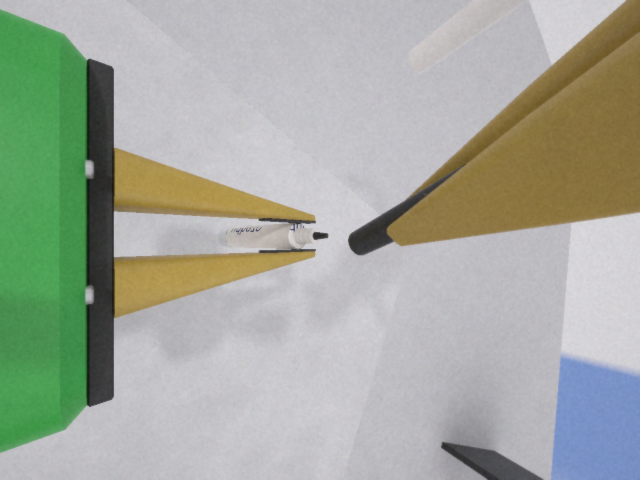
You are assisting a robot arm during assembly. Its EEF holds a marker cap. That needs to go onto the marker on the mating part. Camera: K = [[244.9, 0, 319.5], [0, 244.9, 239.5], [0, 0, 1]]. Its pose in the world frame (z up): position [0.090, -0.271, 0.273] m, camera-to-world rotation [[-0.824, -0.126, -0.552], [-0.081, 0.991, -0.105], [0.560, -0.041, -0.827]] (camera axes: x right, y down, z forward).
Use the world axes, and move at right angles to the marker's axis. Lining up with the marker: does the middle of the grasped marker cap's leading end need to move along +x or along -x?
-x
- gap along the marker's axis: 18.9 mm
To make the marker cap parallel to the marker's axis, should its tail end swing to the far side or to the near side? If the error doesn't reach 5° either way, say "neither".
far side
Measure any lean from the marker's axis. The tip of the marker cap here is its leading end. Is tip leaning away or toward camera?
away
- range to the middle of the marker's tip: 12.2 cm
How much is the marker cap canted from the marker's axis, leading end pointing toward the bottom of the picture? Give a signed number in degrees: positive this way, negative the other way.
+19
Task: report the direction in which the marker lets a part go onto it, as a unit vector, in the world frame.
[0.31, 0.00, -0.95]
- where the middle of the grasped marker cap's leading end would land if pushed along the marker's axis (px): (324, 243)
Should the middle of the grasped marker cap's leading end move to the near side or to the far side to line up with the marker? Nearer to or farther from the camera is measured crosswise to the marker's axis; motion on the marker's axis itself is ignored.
far side
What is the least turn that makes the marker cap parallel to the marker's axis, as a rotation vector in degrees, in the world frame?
[-16, -23, -5]
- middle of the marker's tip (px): (327, 235)
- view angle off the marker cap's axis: 42°
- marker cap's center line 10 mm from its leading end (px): (373, 235)
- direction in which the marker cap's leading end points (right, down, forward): [-0.48, 0.33, 0.82]
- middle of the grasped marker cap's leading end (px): (358, 243)
